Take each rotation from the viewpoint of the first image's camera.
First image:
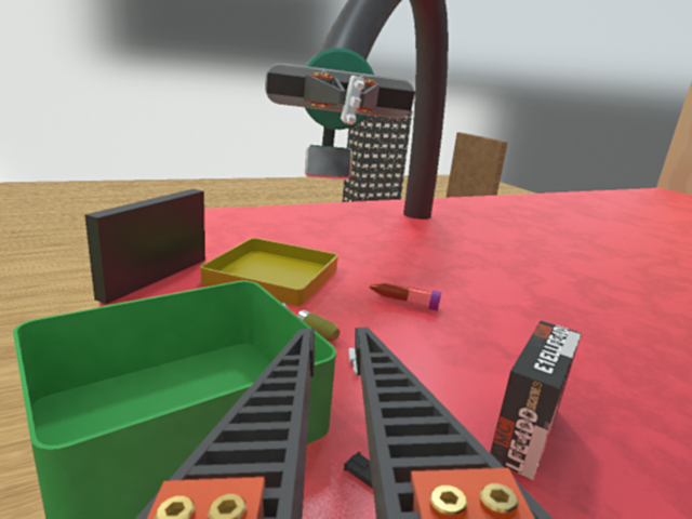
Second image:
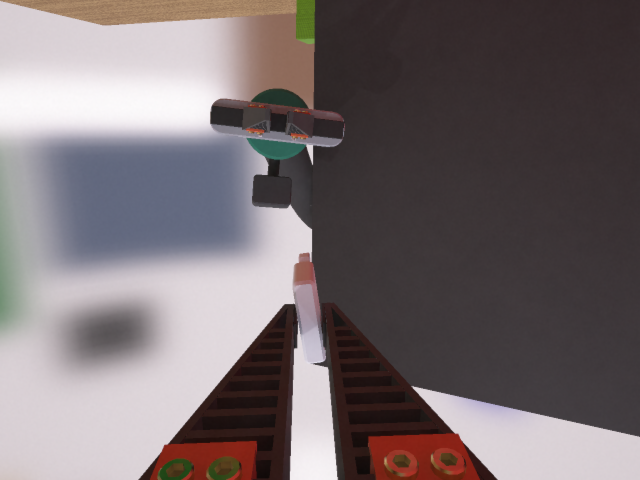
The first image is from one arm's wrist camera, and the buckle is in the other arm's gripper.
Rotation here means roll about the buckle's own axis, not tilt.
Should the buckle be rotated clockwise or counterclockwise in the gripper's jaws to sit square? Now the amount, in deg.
7.0° counterclockwise
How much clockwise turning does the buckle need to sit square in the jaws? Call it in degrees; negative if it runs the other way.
-7.0
